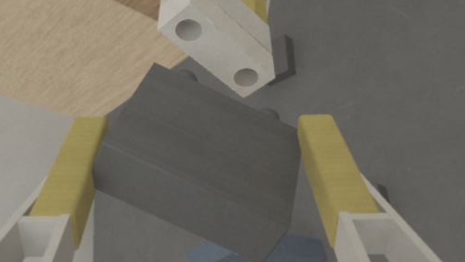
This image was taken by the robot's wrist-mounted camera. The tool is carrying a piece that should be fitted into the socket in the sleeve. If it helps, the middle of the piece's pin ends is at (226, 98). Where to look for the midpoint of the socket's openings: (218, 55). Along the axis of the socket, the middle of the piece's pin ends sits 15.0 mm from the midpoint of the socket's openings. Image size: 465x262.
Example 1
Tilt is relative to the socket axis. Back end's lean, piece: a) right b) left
b
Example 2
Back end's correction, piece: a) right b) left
a
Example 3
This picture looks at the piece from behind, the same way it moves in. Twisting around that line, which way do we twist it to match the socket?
Clockwise.
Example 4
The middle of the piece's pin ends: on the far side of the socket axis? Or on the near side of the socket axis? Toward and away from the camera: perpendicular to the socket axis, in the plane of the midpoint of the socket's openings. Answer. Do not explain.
Far side
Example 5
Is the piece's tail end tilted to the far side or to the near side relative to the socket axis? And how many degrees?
Near side, 13°
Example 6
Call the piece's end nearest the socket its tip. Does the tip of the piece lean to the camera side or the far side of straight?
It leans to the far side, by 13°.
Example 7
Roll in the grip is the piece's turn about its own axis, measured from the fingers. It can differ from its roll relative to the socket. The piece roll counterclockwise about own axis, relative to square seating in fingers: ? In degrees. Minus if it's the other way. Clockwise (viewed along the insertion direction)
-21
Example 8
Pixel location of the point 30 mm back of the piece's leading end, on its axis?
(196, 175)
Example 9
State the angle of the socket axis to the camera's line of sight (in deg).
40°
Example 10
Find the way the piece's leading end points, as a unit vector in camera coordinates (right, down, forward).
[0.24, -0.56, 0.79]
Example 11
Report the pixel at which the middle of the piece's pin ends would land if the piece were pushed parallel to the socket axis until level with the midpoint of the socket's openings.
(225, 58)
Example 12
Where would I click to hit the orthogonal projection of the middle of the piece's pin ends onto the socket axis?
(219, 95)
